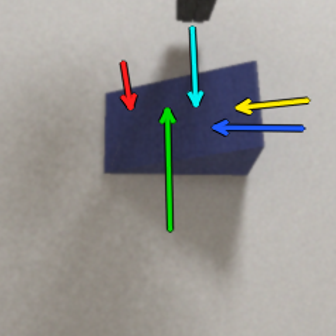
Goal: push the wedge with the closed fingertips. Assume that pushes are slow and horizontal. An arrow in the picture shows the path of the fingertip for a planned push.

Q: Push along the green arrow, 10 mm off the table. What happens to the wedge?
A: It slides, and turns clockwise by about 35° (seen from above).
